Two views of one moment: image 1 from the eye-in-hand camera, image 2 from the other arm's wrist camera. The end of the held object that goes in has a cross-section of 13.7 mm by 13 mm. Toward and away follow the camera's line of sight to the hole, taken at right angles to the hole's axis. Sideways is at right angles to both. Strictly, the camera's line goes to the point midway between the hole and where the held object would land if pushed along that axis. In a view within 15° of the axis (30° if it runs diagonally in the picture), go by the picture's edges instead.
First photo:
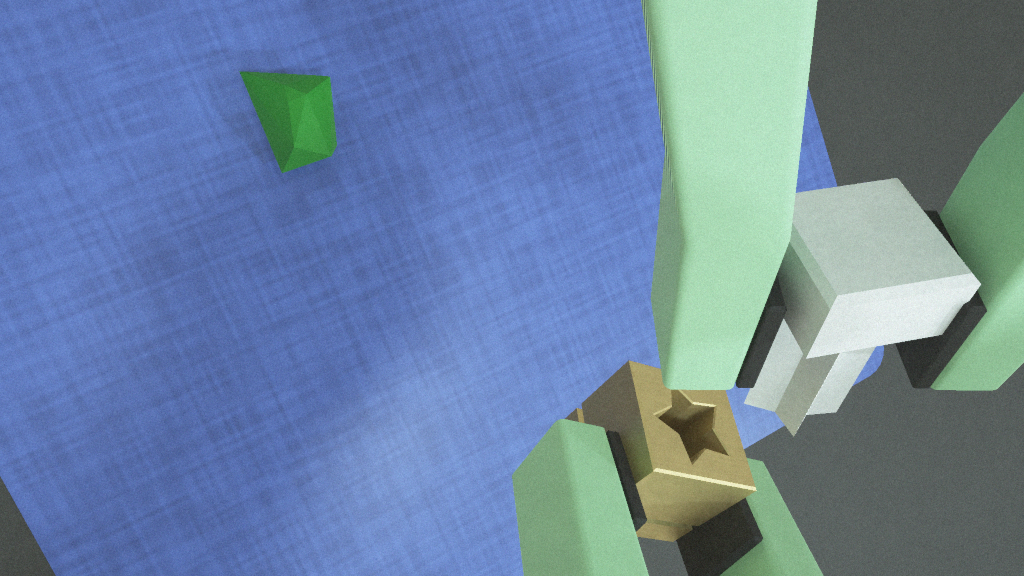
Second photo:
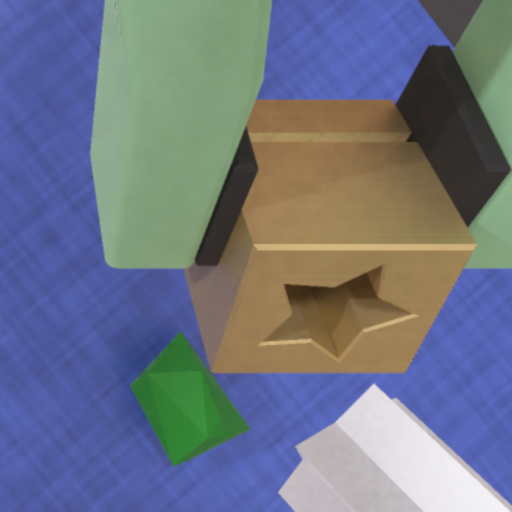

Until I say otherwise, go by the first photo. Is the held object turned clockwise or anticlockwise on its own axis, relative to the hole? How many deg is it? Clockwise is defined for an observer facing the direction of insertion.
Anticlockwise, 6°
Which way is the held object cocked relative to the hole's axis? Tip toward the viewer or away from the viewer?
Away
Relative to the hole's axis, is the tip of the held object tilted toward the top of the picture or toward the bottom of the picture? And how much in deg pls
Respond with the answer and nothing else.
Down, 16°
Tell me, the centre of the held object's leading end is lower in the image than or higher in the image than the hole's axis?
Lower
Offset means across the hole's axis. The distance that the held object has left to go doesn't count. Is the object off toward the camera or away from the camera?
away from the camera
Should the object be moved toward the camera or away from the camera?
toward the camera
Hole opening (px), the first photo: (693, 423)
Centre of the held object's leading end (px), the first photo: (788, 395)
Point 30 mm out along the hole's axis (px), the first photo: (829, 321)
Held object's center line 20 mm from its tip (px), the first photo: (828, 314)
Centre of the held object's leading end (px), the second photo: (336, 437)
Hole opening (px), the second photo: (336, 315)
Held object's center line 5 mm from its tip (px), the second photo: (382, 483)
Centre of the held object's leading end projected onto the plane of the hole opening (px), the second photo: (287, 300)
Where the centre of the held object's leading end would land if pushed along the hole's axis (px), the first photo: (722, 441)
